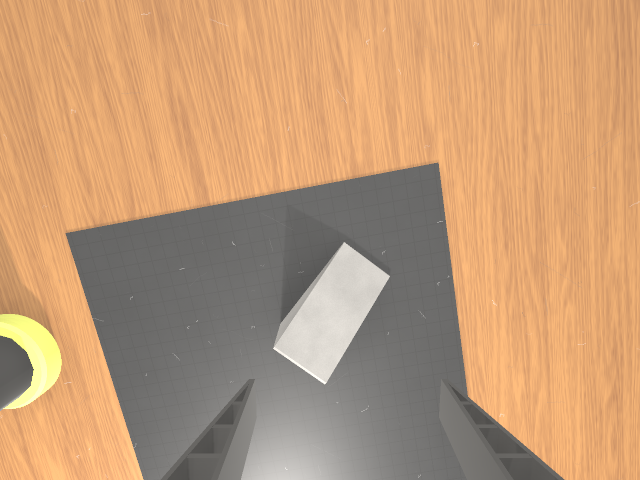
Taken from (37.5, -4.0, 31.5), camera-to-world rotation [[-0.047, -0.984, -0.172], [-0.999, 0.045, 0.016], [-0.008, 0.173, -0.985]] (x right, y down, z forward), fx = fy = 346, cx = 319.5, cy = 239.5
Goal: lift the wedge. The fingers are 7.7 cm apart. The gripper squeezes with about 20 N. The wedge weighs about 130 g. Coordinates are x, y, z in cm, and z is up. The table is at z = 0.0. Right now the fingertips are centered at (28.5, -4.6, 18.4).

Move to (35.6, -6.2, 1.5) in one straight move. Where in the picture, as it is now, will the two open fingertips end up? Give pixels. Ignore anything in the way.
(305, 200) and (395, 200)

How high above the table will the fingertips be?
1.5 cm

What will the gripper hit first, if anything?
Nothing

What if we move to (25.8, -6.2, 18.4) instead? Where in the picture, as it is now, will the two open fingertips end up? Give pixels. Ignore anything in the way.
(298, 453) and (477, 453)

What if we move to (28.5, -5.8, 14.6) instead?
(293, 352) and (440, 352)

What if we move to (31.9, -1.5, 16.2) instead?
(192, 304) and (357, 304)

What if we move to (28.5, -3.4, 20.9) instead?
(207, 443) and (428, 443)

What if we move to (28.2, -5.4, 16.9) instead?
(279, 382) and (445, 382)

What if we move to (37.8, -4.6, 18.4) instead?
(236, 172) and (443, 171)
